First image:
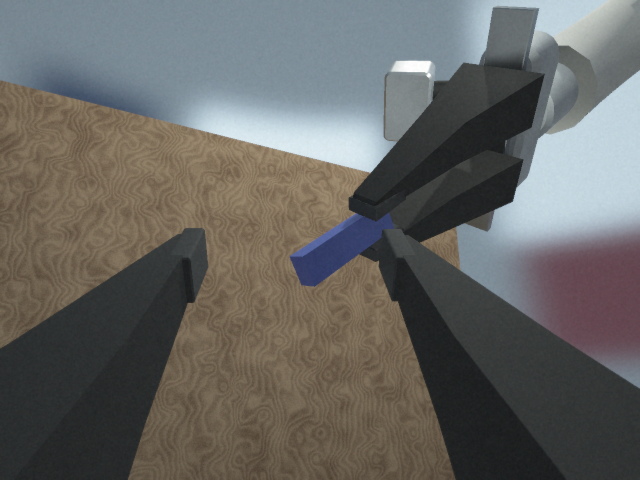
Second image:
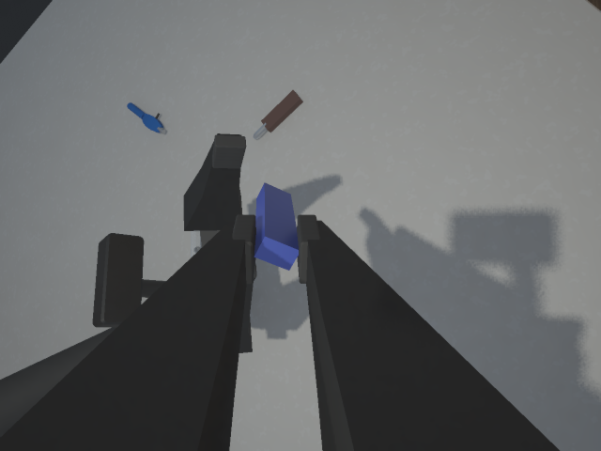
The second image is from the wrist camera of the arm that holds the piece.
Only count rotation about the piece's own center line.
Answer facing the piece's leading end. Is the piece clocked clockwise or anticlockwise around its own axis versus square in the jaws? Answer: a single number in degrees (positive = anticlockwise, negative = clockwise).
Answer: 26
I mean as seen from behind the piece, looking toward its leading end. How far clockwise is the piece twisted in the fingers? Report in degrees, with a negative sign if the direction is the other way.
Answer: 26
